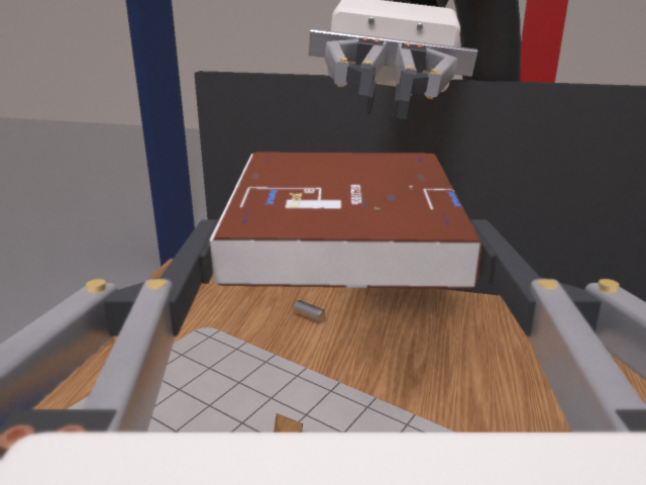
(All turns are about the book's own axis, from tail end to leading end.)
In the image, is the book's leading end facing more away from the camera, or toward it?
Away
